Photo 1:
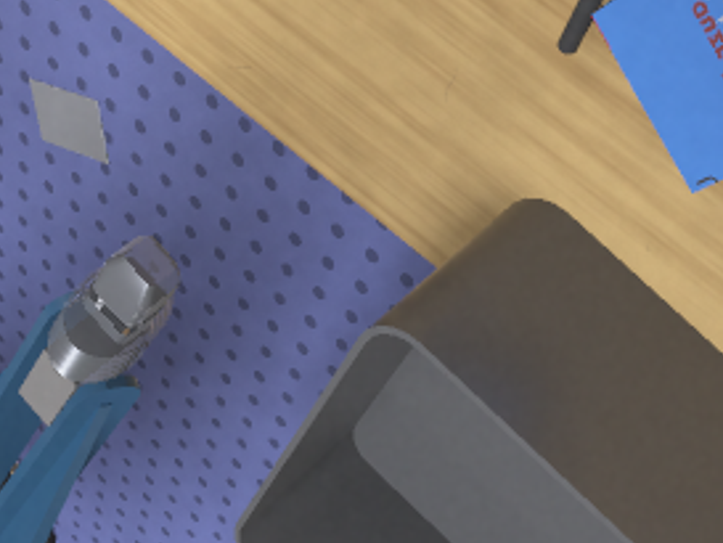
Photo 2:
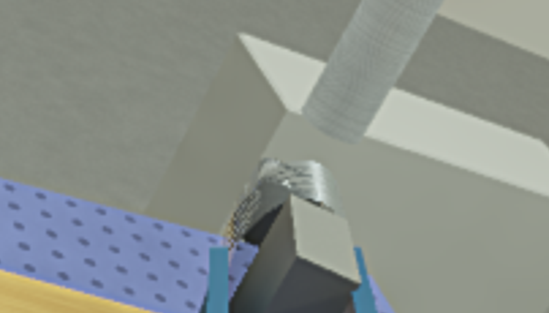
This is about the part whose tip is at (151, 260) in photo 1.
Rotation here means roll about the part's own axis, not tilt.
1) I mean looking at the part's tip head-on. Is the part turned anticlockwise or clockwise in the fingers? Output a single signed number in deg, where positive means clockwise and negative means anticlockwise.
-26.4

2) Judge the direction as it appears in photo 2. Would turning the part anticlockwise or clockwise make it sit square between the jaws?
Anticlockwise

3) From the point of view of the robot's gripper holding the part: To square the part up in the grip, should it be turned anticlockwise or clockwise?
Anticlockwise

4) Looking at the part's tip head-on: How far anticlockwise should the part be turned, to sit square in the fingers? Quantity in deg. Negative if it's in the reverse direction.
-26.4
